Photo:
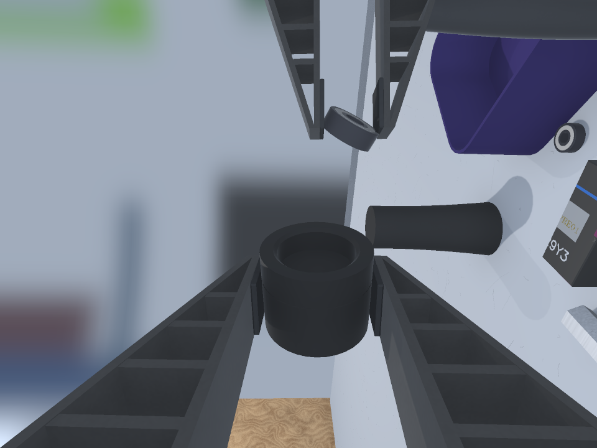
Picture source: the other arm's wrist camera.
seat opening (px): (316, 247)
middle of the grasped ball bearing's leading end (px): (345, 136)
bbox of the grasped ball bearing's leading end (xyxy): [321, 122, 369, 151]
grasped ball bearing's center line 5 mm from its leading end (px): (352, 124)
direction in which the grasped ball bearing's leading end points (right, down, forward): [-0.46, 0.77, 0.44]
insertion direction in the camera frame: [0.02, 0.89, 0.46]
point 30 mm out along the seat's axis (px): (316, 132)
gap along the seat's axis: 15.9 mm
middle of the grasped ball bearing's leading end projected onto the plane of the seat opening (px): (343, 177)
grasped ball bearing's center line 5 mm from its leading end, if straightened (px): (345, 122)
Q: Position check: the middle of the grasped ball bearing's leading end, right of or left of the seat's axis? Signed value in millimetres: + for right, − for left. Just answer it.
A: 8.1
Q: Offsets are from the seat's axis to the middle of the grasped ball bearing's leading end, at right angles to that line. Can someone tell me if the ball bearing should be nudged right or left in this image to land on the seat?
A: It should be nudged left.
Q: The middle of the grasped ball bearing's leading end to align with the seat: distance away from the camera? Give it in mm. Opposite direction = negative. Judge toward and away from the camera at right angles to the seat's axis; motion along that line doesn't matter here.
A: -52.5
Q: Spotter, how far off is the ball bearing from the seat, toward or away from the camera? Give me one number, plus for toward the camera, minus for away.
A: -52.5 mm
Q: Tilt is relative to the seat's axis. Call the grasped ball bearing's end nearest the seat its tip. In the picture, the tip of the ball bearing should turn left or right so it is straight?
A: right
